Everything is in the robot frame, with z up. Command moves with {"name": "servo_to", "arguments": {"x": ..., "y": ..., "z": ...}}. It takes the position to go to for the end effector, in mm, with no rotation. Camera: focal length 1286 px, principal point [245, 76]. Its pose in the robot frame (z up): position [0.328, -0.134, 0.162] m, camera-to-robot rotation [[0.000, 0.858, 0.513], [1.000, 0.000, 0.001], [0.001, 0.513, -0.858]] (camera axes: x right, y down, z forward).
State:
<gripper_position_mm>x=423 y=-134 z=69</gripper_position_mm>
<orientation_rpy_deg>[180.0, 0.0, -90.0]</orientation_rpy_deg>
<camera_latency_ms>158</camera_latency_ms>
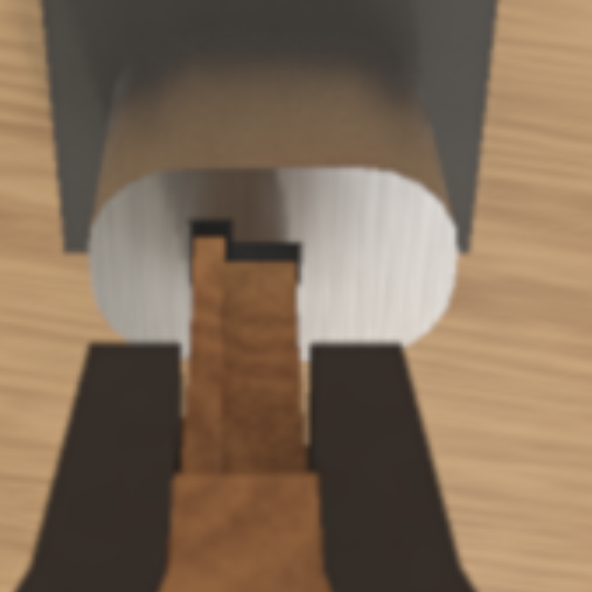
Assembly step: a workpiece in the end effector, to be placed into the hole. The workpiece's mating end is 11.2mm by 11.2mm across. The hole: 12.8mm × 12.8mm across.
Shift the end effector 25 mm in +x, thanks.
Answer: {"name": "servo_to", "arguments": {"x": 448, "y": -134, "z": 69}}
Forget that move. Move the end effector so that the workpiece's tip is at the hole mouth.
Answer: {"name": "servo_to", "arguments": {"x": 423, "y": -134, "z": 67}}
